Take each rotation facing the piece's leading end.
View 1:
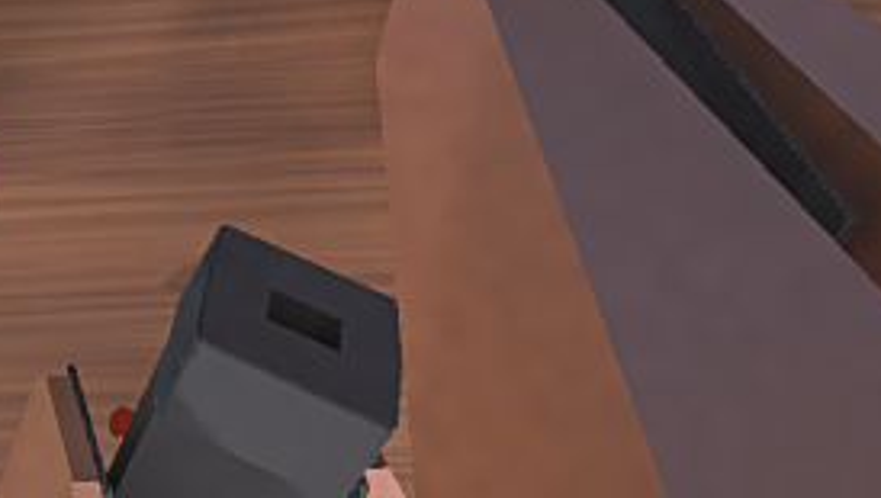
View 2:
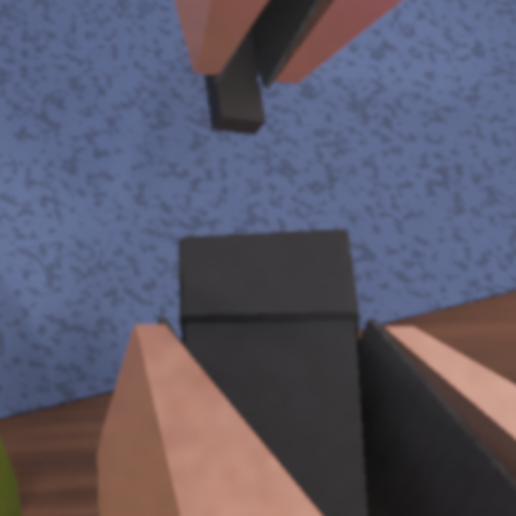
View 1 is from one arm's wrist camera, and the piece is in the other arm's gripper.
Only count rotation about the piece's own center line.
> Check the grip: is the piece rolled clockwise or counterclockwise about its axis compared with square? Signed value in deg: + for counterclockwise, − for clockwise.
-24
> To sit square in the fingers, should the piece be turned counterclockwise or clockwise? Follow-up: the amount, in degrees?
Counterclockwise, 24°
